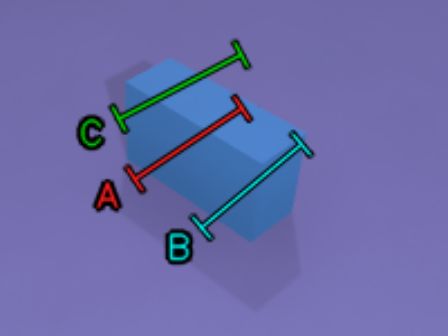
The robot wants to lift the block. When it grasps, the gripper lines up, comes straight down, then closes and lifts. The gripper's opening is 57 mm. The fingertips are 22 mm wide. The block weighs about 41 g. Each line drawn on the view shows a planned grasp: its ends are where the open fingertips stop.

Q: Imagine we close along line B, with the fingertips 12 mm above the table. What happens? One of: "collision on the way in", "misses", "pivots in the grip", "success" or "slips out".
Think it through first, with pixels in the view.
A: Open fingertips: (201, 227) and (301, 144)
Way in: clear.
The fingers overlap it by 22 mm from their tips.
Width at the pads: 22 mm
Once gripped, the pads press on it head-on.
Weight: about 41 g
Center of mass: (209, 146), 22 mm horizontally from the middle of where it's gripped
The pads can hold that.
Answer: success
